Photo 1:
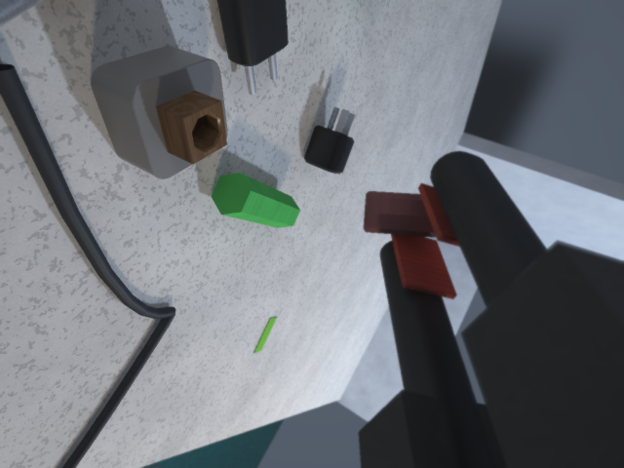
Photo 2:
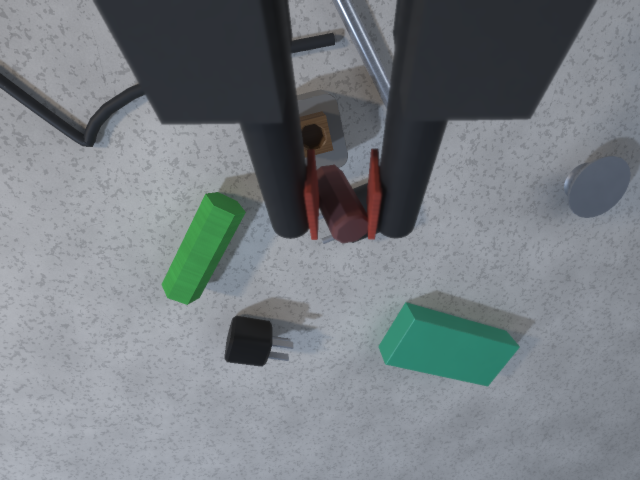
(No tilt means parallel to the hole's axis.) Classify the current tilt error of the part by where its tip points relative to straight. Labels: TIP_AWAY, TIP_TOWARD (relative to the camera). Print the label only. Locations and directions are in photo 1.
TIP_TOWARD

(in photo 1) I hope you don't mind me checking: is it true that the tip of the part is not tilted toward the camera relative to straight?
No

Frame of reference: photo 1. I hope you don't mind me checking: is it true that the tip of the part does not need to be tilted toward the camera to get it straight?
Yes

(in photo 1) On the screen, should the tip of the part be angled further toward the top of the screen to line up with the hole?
Yes

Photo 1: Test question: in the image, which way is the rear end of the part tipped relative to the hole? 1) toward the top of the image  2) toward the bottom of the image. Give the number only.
1

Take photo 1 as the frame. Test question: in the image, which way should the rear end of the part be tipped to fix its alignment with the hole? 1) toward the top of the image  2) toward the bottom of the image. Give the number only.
2

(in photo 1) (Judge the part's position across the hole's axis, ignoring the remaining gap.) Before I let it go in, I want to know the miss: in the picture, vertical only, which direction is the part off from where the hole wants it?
Down

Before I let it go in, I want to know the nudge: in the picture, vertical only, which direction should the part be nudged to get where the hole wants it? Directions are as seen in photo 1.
Up

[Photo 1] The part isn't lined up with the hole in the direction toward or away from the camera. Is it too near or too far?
Too far

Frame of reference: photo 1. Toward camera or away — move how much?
1 mm toward the camera.

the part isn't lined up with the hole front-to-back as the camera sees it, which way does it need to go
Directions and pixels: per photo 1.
forward, toward the camera
